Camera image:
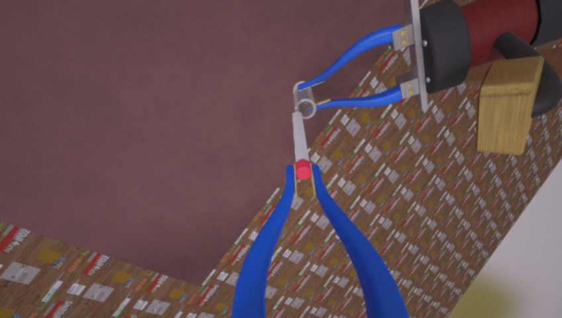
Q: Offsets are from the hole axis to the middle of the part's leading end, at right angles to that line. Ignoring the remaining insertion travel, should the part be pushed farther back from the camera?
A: Yes.

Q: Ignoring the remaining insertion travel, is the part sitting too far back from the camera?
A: No.

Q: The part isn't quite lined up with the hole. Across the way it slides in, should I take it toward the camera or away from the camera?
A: away

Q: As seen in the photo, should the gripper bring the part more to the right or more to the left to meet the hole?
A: It should bring it more to the right.

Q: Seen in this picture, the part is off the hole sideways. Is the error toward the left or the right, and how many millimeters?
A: Toward the left, 9.5 mm

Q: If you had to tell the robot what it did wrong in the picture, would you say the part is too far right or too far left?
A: I'd say it's too far left.
